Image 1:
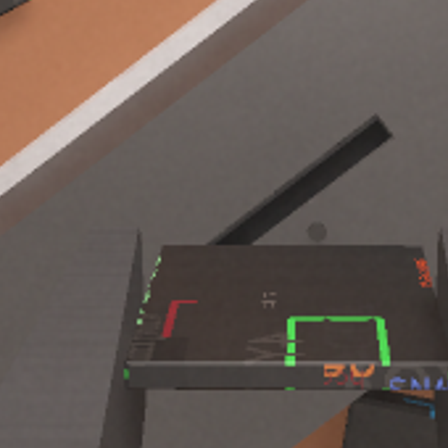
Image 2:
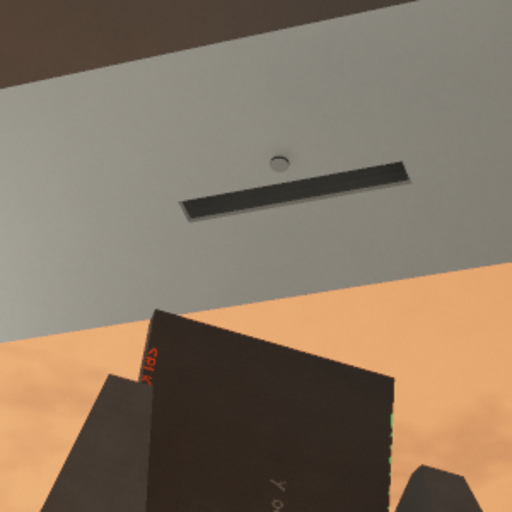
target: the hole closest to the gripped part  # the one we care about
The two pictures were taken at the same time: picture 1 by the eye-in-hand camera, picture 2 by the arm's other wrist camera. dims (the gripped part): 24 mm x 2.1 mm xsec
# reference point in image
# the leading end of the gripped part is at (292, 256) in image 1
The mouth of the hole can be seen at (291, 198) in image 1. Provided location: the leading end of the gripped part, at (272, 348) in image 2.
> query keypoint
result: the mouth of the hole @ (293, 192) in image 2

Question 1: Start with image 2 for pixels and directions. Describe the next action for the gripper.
Roll the gripped part 37.6 degrees anticlockwise, as seen from its tail end. Then guide it straight in.
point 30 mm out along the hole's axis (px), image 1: (291, 283)
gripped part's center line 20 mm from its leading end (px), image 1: (290, 324)
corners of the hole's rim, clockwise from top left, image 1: (190, 258), (375, 116), (391, 137), (206, 279)
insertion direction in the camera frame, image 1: [0.00, -0.03, 1.00]
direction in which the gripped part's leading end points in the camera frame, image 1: [0.01, -0.02, 1.00]
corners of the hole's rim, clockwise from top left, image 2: (181, 203), (402, 163), (409, 181), (190, 220)
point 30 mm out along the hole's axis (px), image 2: (263, 424)
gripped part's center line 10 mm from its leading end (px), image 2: (262, 435)
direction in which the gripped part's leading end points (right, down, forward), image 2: [0.10, -0.64, 0.76]
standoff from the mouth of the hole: 21.3 mm
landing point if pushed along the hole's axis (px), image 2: (293, 191)
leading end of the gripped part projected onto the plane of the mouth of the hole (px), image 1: (292, 199)
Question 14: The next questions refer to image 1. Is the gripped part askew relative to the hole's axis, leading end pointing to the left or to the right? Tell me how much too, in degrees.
0.6 degrees right
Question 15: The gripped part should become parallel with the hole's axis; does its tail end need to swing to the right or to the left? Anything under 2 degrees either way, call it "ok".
ok
